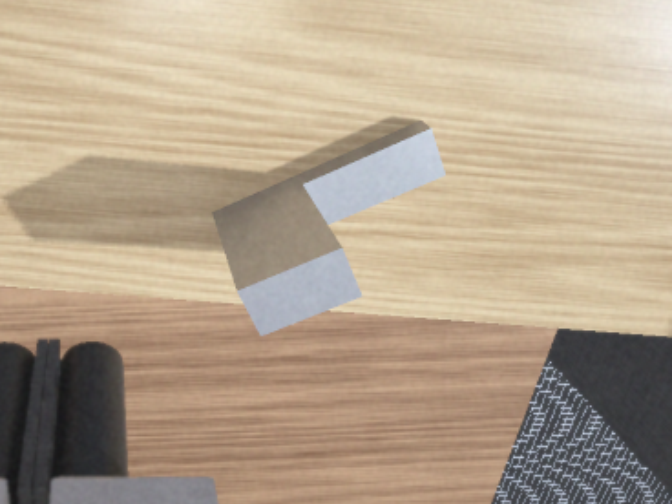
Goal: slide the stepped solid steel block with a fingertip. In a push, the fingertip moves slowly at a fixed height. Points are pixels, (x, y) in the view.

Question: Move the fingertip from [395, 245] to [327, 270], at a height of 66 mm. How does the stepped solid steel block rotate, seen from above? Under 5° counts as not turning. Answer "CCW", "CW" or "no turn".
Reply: no turn
